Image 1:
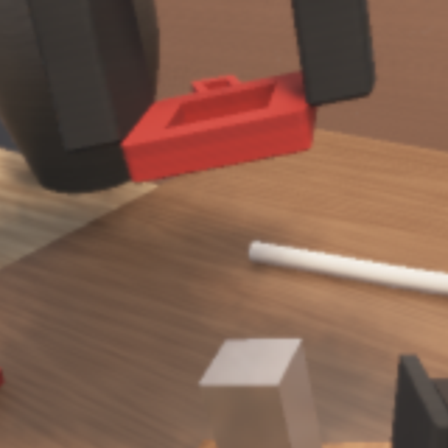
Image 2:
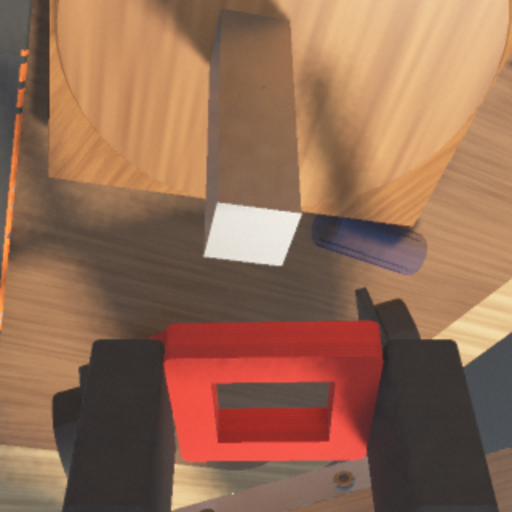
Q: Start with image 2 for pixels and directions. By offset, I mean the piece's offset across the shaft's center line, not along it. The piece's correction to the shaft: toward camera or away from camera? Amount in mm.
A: Away from camera, 8 mm.
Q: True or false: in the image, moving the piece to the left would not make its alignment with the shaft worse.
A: True
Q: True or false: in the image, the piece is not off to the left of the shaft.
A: True
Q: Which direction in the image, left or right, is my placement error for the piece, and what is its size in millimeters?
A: Right, 2 mm
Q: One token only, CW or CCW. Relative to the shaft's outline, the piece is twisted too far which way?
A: CCW
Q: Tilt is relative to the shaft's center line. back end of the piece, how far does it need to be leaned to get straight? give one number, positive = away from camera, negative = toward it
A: +2.4°
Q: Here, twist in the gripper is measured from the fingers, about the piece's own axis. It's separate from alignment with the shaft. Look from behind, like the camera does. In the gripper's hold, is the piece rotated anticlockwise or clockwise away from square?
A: It's rotated anticlockwise by 1.7 degrees.
